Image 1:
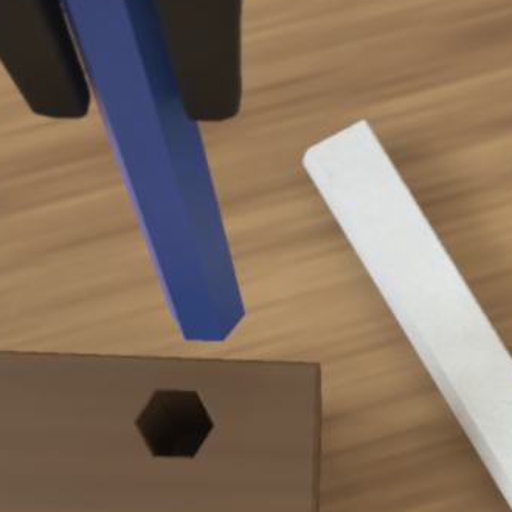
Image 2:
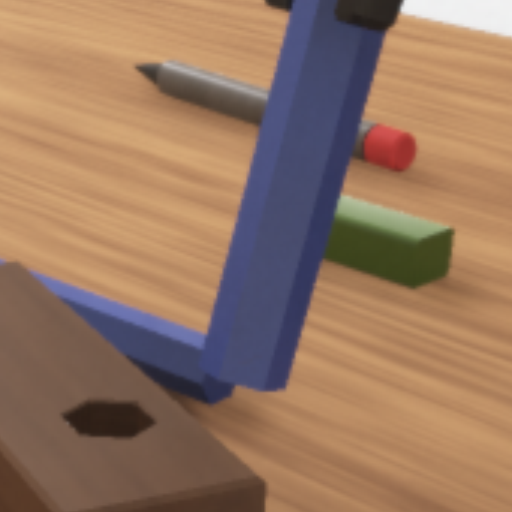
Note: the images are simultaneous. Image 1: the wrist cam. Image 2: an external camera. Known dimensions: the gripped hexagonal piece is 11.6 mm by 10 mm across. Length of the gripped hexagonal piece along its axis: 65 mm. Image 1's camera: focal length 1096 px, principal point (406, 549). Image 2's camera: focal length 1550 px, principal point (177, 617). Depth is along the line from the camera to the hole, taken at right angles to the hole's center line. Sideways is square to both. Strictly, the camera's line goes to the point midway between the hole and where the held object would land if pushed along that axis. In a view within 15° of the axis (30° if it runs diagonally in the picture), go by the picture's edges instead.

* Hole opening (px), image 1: (175, 423)
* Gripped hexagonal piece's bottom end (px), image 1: (208, 313)
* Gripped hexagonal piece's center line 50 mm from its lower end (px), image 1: (127, 47)
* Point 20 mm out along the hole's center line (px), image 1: (154, 388)
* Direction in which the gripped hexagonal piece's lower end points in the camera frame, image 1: [0.01, 0.39, 0.92]
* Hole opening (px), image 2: (109, 417)
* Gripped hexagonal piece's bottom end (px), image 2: (241, 378)
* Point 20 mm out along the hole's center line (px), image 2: (111, 267)
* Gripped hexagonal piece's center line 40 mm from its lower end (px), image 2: (329, 56)
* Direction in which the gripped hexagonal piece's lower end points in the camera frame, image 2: [-0.25, 0.91, 0.34]
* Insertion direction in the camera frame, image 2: [-0.04, 0.84, 0.53]
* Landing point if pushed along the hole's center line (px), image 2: (239, 413)
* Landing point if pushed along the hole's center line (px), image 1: (211, 323)
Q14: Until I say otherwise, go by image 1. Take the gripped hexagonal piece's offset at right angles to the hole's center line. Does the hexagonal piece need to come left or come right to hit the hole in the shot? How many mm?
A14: Left, 11.4 mm
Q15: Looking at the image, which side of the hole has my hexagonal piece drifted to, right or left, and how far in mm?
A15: Right, 11.4 mm
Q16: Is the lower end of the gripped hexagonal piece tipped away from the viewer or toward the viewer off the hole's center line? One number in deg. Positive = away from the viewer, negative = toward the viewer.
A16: -16.7
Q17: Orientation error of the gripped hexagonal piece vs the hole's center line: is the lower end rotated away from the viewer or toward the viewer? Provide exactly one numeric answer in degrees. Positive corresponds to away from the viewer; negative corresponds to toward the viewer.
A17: -16.7
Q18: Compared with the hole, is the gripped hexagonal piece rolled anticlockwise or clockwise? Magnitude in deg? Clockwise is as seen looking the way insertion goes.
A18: Clockwise, 1.7°
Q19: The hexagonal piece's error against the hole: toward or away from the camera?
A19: Away
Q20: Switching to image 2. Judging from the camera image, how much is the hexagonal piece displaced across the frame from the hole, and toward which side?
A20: 16.7 mm toward the right
